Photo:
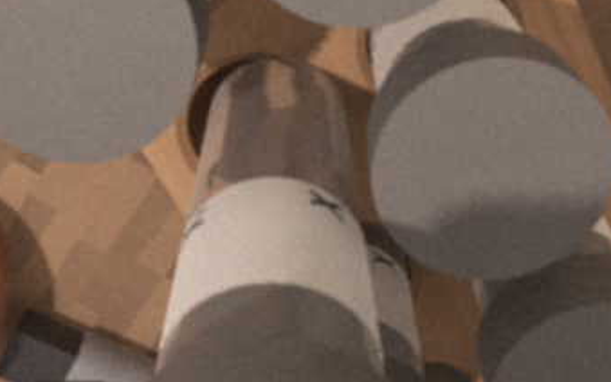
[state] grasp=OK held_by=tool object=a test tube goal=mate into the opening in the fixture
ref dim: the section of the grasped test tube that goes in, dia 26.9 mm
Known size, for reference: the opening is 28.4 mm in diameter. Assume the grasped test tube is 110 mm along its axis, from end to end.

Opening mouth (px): (255, 129)
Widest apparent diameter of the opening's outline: 141 px
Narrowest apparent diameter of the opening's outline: 130 px
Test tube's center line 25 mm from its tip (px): (276, 174)
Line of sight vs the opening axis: 22°
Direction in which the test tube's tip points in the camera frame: [-0.02, -0.41, 0.91]
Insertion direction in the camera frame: [0.01, -0.40, 0.91]
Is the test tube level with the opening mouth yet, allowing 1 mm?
Yes
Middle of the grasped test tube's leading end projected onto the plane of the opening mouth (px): (277, 119)
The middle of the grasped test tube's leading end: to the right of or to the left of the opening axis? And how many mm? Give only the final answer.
4.0 mm right
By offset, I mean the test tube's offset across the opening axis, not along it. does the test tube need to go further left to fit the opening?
yes
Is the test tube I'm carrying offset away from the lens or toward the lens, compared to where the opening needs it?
It's offset toward the lens.
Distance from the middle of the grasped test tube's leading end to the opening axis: 5.0 mm
